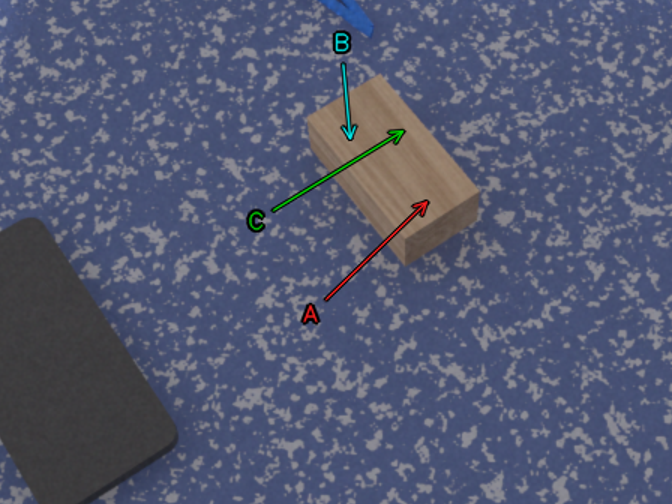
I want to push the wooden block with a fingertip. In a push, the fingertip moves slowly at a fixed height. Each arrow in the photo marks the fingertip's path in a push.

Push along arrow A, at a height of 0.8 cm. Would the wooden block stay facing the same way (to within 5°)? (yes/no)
no
